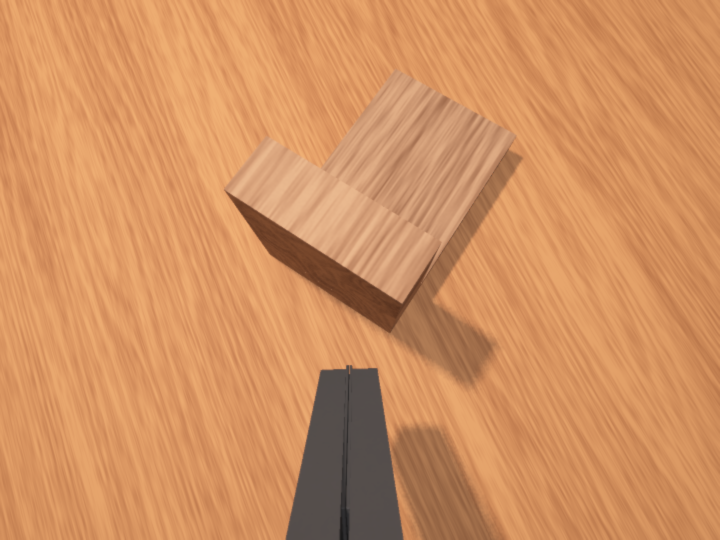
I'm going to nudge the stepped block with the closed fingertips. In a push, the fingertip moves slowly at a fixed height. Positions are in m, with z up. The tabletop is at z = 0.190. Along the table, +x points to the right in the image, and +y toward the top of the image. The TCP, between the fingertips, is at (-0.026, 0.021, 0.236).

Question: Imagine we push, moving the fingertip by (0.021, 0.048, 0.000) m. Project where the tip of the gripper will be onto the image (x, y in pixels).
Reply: (421, 216)

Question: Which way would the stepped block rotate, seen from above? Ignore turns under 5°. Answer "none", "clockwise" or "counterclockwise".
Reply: counterclockwise
